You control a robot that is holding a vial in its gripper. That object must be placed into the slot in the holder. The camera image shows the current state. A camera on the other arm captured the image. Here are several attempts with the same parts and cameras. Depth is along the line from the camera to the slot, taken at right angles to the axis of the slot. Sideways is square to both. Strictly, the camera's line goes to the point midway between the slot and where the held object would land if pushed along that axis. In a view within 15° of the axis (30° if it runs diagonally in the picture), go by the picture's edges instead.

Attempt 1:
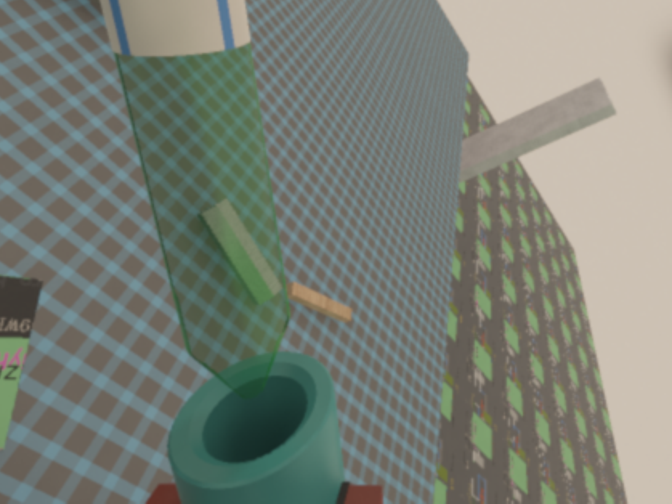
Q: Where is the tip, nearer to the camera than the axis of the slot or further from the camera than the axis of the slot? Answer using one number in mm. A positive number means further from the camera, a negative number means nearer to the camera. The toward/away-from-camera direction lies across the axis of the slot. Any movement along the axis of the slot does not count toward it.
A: 0.0
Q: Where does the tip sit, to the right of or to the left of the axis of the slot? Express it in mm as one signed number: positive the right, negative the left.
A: 0.0
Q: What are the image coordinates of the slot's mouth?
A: [255, 408]

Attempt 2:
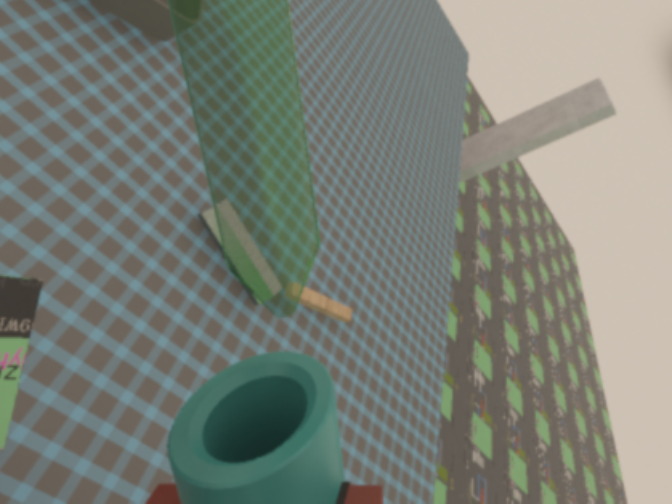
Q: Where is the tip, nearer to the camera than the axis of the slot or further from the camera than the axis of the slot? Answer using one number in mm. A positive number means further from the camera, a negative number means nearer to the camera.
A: 6.9
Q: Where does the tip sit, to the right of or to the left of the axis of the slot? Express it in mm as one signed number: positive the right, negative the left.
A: 6.3
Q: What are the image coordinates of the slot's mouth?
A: [255, 408]

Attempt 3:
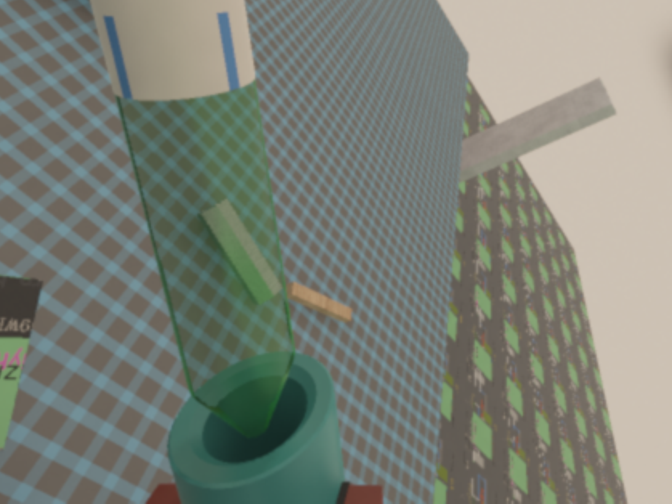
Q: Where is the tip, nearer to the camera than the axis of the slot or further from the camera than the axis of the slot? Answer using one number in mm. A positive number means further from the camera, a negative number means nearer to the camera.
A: -3.5
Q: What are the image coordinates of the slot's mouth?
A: [255, 408]

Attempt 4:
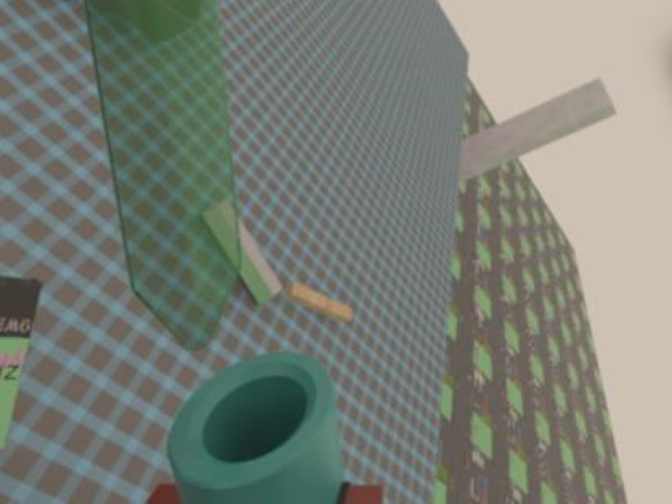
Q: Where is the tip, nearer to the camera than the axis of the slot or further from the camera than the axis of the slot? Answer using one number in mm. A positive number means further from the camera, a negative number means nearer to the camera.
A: 4.6
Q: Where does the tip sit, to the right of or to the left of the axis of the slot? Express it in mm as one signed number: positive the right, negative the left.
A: -5.3
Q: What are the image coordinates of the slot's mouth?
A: [255, 408]
